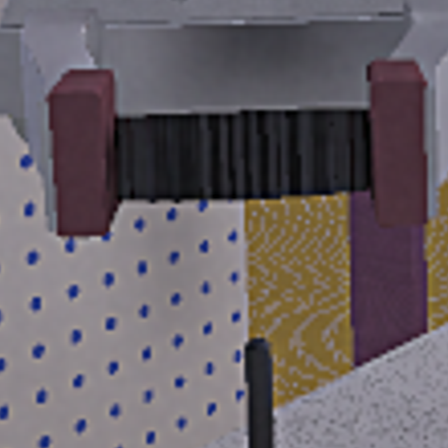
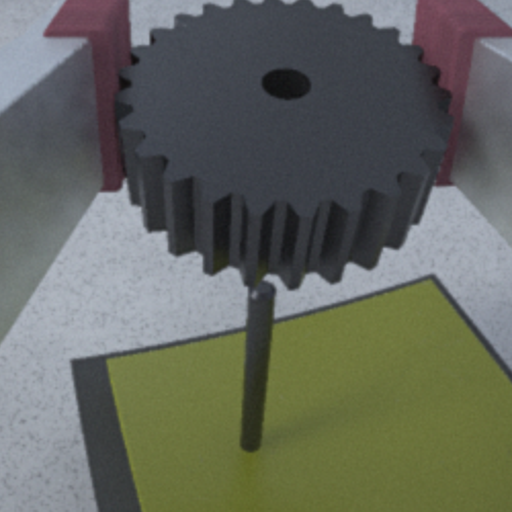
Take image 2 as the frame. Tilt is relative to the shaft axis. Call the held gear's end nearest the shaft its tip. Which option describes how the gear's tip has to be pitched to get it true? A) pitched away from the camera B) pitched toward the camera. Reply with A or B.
B
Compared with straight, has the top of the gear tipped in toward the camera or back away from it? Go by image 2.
It has tipped 11 degrees in toward the camera.
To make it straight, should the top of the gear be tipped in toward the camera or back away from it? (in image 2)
It should be tipped 11 degrees back away from the camera.
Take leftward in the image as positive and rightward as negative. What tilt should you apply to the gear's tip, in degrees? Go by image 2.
-2°
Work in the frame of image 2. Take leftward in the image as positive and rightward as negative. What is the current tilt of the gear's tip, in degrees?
2°
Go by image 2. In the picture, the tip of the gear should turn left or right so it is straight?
right
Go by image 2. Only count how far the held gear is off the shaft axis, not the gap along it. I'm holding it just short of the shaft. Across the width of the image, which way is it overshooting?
To the right.
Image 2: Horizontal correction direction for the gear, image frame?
left
